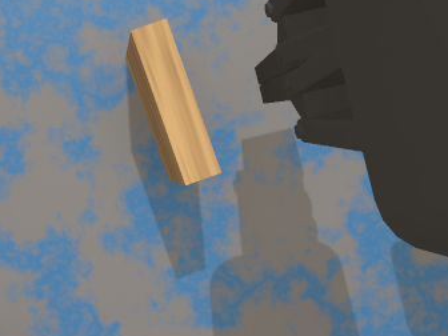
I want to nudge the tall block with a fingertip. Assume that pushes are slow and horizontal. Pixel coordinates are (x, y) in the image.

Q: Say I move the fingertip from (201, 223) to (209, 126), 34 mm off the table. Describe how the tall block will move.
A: It slides, and turns counterclockwise by about 15° (seen from above).
